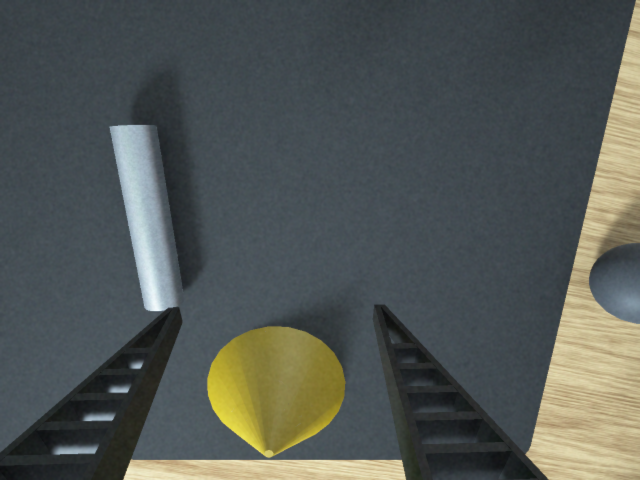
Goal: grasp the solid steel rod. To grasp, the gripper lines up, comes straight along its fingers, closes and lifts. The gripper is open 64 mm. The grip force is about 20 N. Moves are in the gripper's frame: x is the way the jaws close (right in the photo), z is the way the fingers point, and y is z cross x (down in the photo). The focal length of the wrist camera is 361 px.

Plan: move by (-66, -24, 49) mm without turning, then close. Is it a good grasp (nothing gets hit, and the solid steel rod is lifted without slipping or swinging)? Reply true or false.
false

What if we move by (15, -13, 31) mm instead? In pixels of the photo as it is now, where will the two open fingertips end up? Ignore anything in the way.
(238, 233) and (401, 232)

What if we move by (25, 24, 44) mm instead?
(271, 288) and (406, 286)

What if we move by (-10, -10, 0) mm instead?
(142, 291) and (344, 289)

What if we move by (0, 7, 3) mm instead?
(187, 325) and (370, 322)

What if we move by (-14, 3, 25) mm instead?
(164, 277) and (327, 276)

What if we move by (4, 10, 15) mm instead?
(209, 307) and (376, 305)
